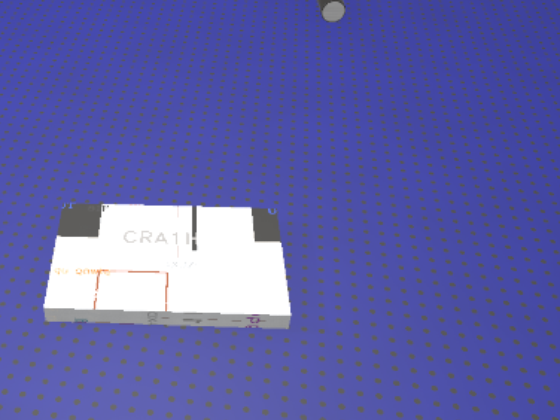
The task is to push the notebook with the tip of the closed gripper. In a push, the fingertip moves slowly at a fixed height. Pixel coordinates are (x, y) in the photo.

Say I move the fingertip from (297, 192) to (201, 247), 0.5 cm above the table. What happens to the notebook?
It slides, and turns clockwise by about 15° (seen from above).
